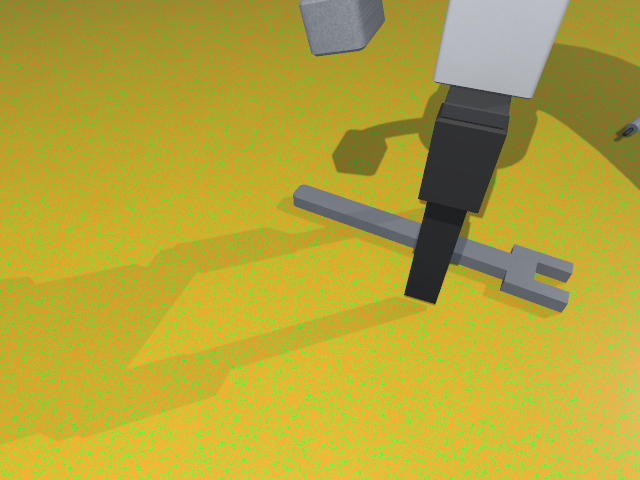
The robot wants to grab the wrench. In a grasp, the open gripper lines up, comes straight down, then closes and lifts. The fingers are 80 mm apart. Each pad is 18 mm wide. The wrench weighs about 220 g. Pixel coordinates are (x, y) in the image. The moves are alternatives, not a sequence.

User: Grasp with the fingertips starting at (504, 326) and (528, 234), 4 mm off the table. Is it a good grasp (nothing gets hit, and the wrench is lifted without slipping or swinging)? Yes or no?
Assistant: Yes

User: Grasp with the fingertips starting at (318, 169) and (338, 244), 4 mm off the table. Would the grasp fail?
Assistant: No.

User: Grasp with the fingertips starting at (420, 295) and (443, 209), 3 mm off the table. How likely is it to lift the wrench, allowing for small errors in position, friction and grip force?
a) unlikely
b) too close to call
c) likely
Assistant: c

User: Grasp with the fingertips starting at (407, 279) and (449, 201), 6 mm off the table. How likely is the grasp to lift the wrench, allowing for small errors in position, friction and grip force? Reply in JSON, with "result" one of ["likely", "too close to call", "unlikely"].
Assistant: {"result": "too close to call"}

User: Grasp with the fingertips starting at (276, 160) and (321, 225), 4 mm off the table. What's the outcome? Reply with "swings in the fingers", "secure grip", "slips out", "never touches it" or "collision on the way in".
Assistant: slips out

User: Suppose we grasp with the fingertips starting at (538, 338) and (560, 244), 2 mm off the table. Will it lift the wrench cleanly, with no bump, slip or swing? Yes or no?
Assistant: Yes

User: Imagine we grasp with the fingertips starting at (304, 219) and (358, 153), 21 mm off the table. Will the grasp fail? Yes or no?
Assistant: Yes

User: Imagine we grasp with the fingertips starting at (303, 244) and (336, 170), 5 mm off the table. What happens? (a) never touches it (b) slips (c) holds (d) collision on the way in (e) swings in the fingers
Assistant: c

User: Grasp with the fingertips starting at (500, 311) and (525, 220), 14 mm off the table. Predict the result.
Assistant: The fingers miss it, and close on air.

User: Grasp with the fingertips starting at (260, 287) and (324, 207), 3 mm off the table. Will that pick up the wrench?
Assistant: No.
